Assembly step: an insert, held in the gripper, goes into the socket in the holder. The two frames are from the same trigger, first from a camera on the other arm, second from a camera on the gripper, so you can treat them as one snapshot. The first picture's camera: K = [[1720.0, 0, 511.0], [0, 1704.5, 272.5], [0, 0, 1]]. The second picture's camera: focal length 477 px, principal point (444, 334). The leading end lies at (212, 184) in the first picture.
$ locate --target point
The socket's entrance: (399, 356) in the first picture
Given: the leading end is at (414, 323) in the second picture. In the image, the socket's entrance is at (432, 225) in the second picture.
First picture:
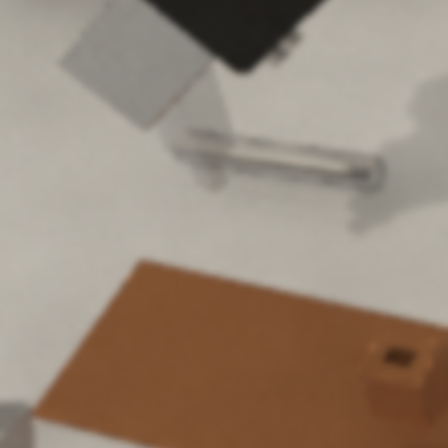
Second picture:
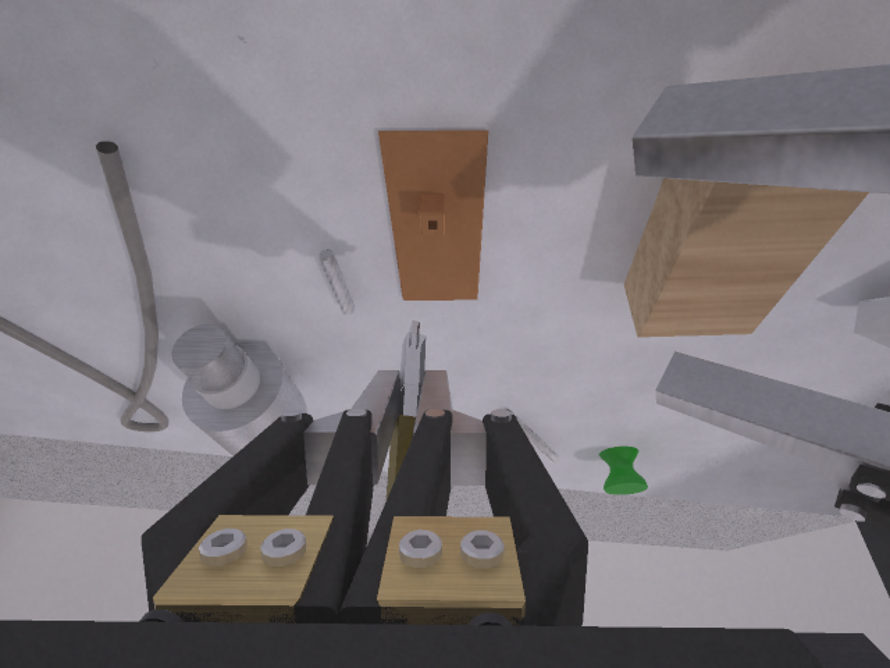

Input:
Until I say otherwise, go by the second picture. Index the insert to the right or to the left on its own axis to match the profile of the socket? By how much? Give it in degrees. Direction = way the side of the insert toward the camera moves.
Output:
Can't tell exactly from this view: somewhere between 29 degrees left and 11 degrees right. I'd look again from closer, or from another side.
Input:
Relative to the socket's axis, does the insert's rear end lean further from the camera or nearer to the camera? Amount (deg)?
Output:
0 degrees
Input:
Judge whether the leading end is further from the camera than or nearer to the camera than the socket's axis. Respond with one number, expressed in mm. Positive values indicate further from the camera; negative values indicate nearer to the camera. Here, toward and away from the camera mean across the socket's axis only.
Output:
+27.7
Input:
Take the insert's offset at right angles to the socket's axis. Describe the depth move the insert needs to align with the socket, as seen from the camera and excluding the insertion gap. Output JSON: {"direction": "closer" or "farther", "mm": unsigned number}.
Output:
{"direction": "closer", "mm": 27.7}
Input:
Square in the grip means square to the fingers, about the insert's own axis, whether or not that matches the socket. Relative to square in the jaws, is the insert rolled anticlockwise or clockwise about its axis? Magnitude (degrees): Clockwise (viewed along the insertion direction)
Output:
Unclear from this view: probably between 42 degrees clockwise and 2 degrees clockwise. I'd look again from closer, or from another side.
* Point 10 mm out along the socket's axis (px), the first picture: (388, 307)
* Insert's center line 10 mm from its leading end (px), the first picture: (194, 129)
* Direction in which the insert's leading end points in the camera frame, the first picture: [0.10, 0.68, 0.72]
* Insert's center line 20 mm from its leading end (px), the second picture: (412, 374)
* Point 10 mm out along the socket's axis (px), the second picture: (431, 247)
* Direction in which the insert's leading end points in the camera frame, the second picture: [0.01, -0.83, 0.56]
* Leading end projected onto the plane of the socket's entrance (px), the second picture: (417, 280)
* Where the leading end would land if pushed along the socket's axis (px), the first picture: (244, 282)
